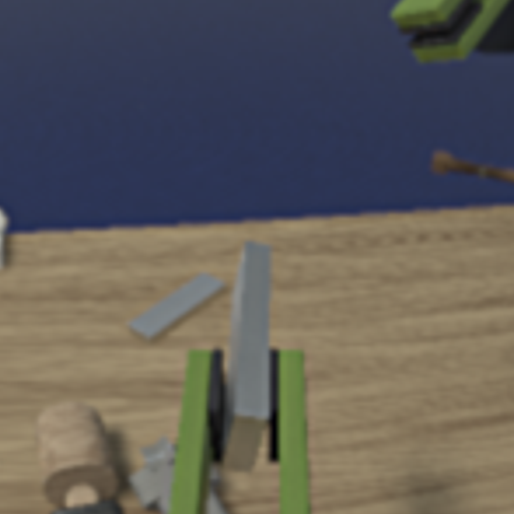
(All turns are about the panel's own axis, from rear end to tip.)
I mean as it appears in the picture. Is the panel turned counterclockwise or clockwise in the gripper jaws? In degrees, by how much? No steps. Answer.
12 deg clockwise
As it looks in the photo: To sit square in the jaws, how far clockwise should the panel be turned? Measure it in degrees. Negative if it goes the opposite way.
-12
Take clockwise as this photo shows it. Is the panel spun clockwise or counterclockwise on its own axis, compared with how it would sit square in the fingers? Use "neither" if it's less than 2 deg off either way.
clockwise
